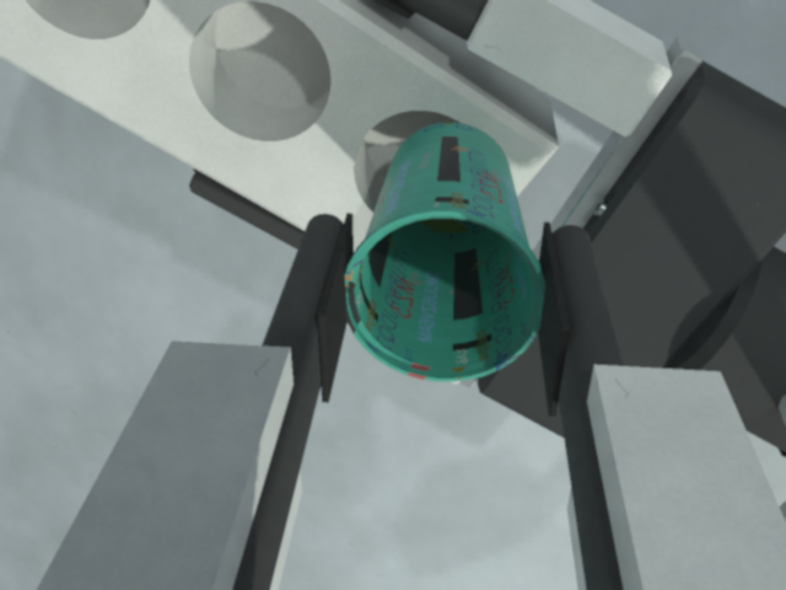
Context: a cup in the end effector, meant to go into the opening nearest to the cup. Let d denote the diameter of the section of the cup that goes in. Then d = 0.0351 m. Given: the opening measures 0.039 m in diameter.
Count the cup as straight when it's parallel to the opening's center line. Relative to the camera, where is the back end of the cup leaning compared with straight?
Toward the camera

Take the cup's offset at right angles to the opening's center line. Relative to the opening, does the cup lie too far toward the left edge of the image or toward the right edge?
It lies too far toward the right edge.

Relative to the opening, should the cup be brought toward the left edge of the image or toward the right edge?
It should be brought toward the left edge.

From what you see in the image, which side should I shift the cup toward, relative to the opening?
The left
